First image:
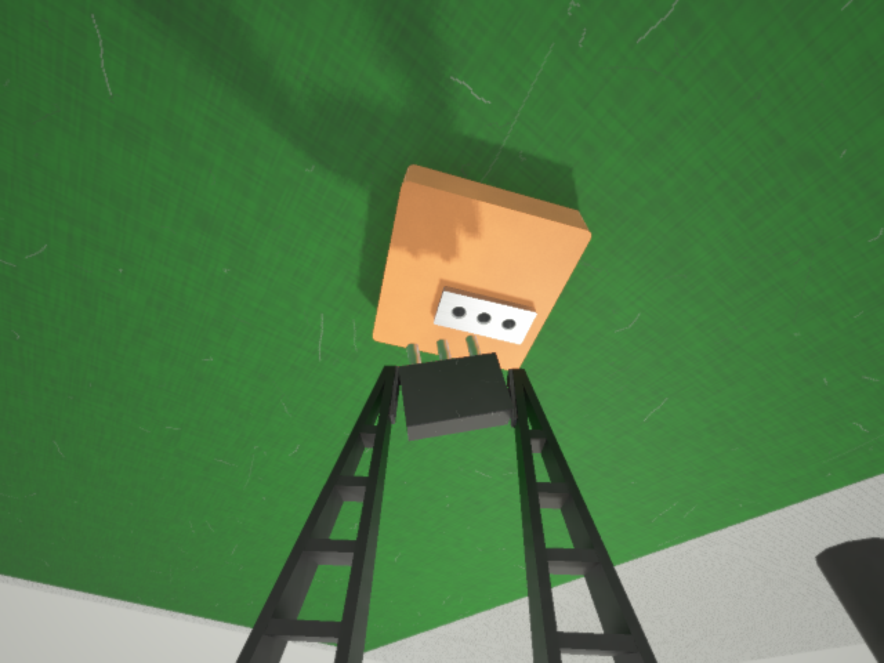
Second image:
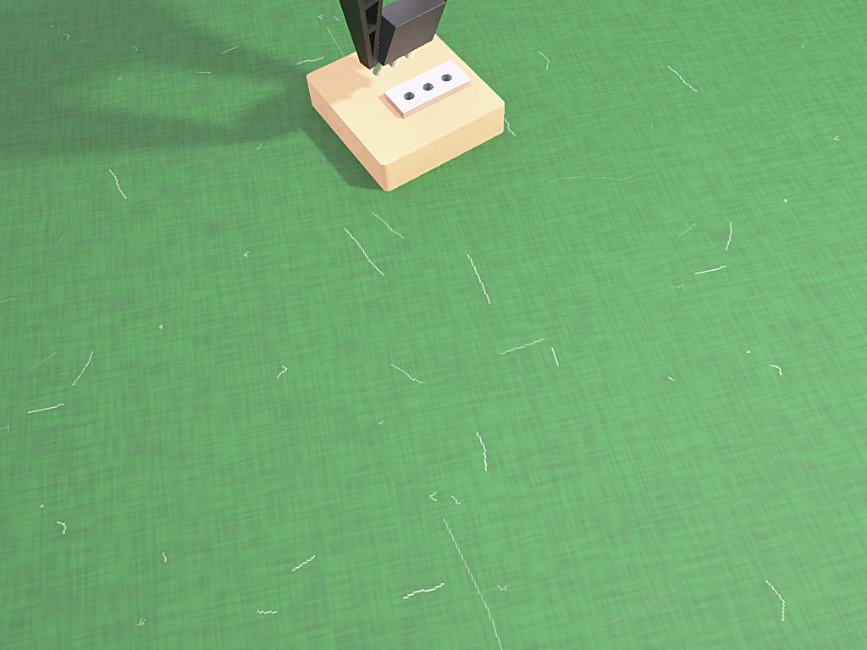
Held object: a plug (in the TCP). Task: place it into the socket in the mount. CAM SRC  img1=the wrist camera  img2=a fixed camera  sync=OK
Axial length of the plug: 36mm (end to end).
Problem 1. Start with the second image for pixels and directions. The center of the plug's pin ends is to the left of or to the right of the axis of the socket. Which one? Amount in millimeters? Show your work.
Leading end at (393, 64), socket at (427, 85)
Gap along the axis ≈ 23.6 mm
Pushed straight in, it lands at (396, 99)
Its miss has a component of 32.2 px left
Scale that way ≈ 1.88 px/mm
Offset = 32.2 / 1.88 = 17.1 mm
Answer: left, 17.1 mm

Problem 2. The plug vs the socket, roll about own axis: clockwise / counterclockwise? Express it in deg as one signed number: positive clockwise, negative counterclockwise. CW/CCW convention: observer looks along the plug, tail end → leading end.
-15

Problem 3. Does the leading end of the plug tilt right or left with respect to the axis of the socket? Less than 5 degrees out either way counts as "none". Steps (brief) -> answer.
Leading end at (393, 64)
30 mm back along its center line: (408, 16)
If it were straight, that would be at (388, 14)
The difference has a component of 20.3 px right
At about 2.1 px/mm, that's 20.3 / 2.1 = 9.7 mm
Its tail end leans asin(9.7 / 30) = 19° that way, so its leading end points left
Answer: left

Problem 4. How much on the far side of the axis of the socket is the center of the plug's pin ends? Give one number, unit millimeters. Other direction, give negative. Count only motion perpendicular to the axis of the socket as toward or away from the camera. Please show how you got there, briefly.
The second image: leading end at (393, 64), socket at (427, 85)
The first image: leading end at (441, 342), socket at (484, 318)
Let g be the gap along the axis, d the offset away from the second image's camera, and s the offset to the right in the second image
s ≈ -17.1 mm
In the second image it looks 11.4 mm out along the axis: 0.74 g + 0.67 d + 0.02 s = 11.4
In the first image it looks 8.4 mm out along the axis: 0.62 g - 0.5 d + 0.61 s = 8.4
Solving: g = 23.5 mm, d = -8.5 mm
Answer: -8.5
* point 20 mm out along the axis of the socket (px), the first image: (485, 348)
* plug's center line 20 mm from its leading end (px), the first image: (451, 385)
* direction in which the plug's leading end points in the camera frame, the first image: [-0.18, -0.79, 0.58]
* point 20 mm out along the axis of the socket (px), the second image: (426, 55)
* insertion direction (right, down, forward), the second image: [0.03, 0.53, 0.85]
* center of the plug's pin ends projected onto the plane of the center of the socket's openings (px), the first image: (444, 307)
